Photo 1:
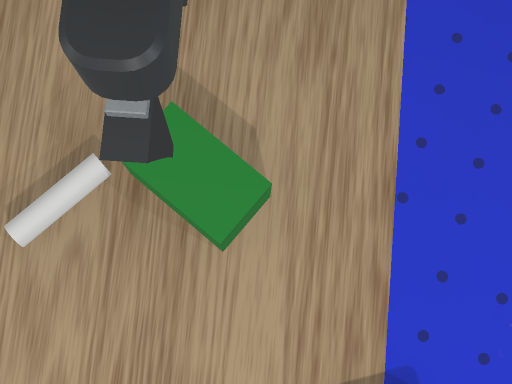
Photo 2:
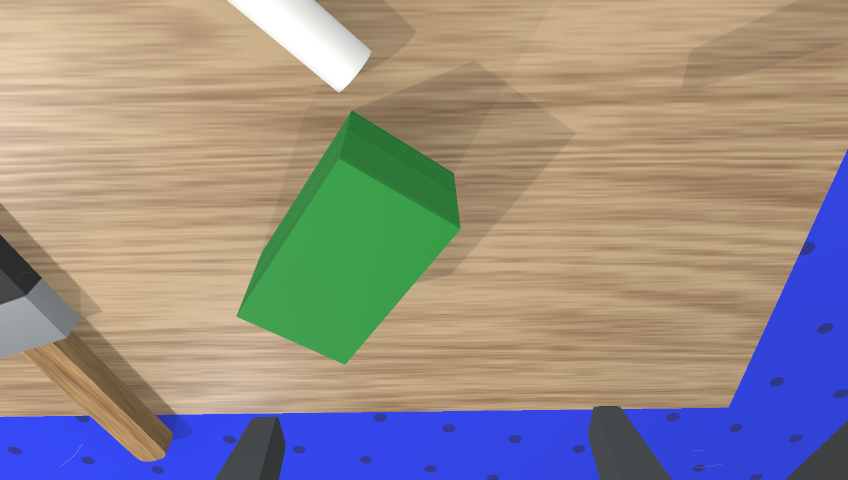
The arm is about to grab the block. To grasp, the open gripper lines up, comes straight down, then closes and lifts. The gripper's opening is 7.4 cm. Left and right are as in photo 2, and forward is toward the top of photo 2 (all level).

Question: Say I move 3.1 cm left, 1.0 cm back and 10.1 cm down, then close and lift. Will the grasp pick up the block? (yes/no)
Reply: yes

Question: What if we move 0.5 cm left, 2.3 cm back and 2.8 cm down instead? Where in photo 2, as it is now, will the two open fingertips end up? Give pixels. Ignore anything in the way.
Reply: (293, 399) and (536, 391)

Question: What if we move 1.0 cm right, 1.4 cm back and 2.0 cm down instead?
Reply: (337, 399) and (597, 391)

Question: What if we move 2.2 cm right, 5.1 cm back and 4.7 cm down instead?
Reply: (390, 409) and (595, 402)

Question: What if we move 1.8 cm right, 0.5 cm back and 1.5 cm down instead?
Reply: (364, 391) and (641, 383)

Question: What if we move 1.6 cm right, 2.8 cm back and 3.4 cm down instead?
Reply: (365, 393) and (598, 385)

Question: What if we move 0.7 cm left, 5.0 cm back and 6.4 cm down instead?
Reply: (316, 372) and (508, 366)

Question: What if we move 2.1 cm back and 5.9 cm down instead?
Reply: (324, 323) and (536, 316)
